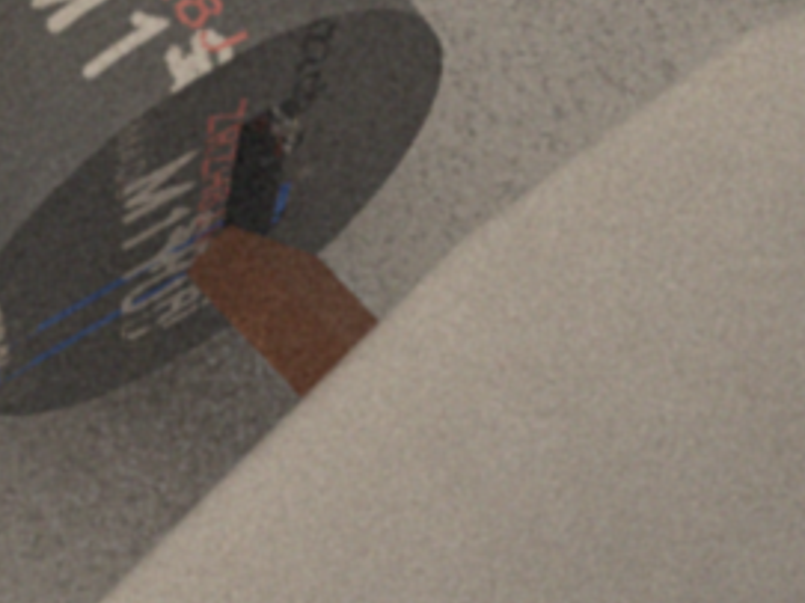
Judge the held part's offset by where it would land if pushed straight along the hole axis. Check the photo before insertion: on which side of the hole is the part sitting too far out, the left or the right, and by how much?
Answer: The left, 4.1 mm
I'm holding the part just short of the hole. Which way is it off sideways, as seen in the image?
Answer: Left.
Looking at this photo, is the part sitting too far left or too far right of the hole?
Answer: It's sitting too far left.
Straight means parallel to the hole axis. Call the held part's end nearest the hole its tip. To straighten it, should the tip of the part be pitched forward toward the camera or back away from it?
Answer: The tip should be pitched back away from the camera.
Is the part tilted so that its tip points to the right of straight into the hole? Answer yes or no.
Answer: no
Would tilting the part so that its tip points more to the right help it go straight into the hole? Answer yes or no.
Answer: yes
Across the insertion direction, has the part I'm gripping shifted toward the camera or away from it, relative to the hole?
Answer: It has shifted away from the camera.
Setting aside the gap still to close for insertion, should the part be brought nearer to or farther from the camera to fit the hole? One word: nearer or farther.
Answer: nearer
